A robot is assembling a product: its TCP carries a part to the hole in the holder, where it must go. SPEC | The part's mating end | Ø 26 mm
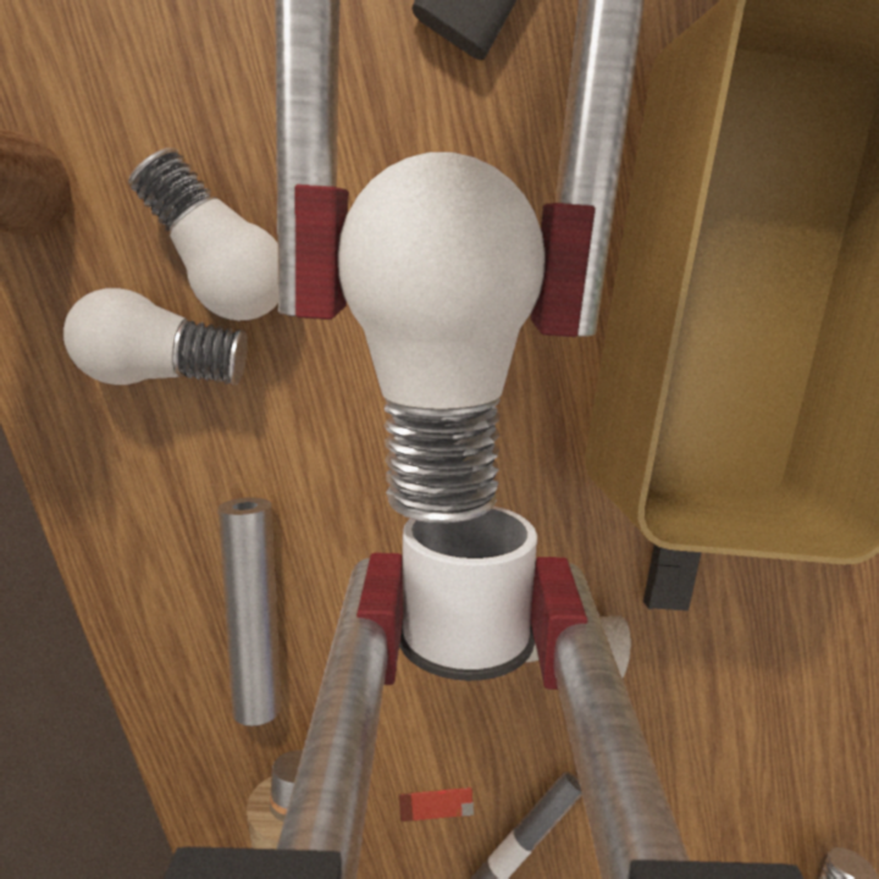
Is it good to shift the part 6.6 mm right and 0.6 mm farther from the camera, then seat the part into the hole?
Yes. It's already straight, so go ahead.
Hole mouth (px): (469, 530)
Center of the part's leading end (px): (442, 500)
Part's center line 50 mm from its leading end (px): (441, 279)
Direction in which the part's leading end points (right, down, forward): [0.01, 0.95, 0.32]
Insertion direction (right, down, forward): [-0.02, 0.95, 0.32]
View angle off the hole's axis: 63°
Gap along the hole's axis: 7.7 mm
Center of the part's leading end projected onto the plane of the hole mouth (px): (441, 530)
